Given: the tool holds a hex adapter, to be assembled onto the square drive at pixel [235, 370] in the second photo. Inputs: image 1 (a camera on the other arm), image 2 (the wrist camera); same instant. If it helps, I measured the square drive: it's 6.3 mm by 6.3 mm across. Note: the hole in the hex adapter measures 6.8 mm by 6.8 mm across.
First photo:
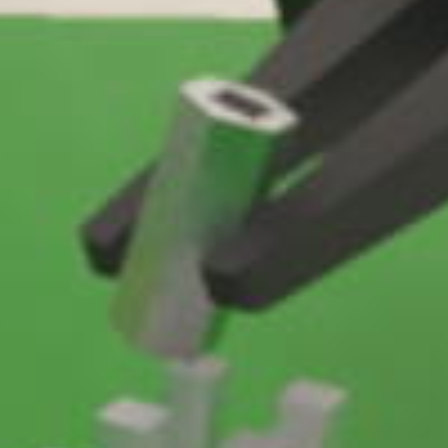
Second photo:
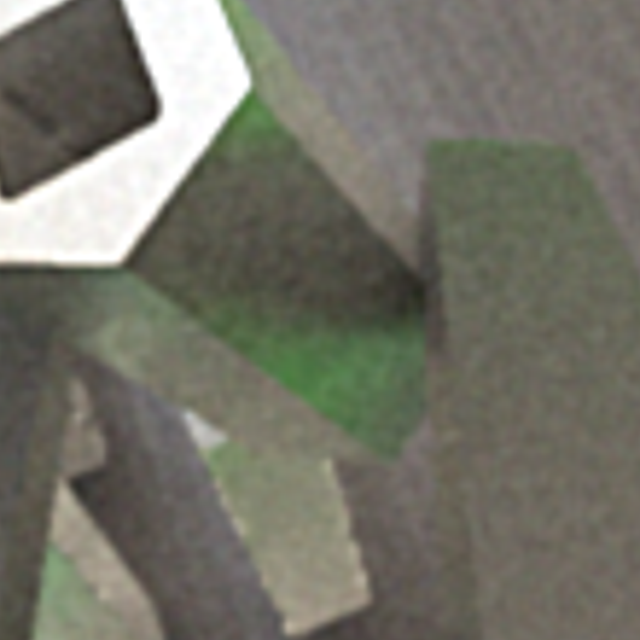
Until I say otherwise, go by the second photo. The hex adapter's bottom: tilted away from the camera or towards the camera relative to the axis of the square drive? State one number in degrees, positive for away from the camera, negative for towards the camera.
+1
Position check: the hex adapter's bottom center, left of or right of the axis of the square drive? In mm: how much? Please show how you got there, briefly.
Bottom at (338, 334), square drive at (235, 370)
Gap along the axis ≈ 2.4 mm
Pushed straight on, it lands at (342, 351)
Its miss has a component of 107.9 px right
Scale that way ≈ 19.21 px/mm
Offset = 107.9 / 19.21 = 5.6 mm
=> Right, 5.6 mm
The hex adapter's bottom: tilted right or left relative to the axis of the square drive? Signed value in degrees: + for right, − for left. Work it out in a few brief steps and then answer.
Bottom at (338, 334)
30 mm back along its center line: (74, 99)
If it were straight, that would be at (264, 10)
The difference has a component of 208.1 px left
At about 28.11 px/mm, that's 208.1 / 28.11 = 7.4 mm
Its rear end leans asin(7.4 / 30) = 14° that way, so its bottom points right
=> +14
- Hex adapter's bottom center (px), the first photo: (162, 334)
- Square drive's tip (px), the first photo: (197, 365)
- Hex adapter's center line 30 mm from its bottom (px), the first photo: (237, 113)
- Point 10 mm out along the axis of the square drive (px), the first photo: (203, 287)
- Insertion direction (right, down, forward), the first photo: [-0.07, 0.95, 0.30]
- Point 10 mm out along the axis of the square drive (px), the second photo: (206, 293)
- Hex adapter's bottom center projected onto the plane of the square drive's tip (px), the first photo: (160, 352)
